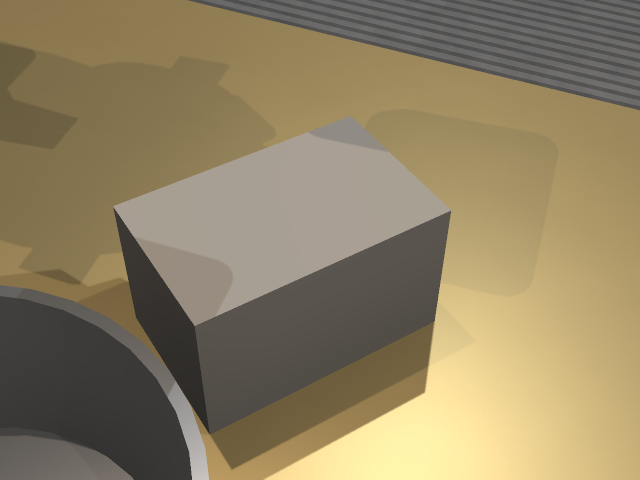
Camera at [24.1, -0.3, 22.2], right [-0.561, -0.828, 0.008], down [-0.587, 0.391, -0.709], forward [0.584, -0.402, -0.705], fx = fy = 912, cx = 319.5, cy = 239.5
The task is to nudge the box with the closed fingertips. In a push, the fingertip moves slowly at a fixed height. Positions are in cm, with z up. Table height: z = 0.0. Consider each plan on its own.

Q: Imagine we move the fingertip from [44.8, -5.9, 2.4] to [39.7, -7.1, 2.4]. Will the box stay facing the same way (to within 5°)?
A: No.

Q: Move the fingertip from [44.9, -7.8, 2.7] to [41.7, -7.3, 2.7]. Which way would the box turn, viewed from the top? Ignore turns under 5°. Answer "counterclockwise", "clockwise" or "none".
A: counterclockwise
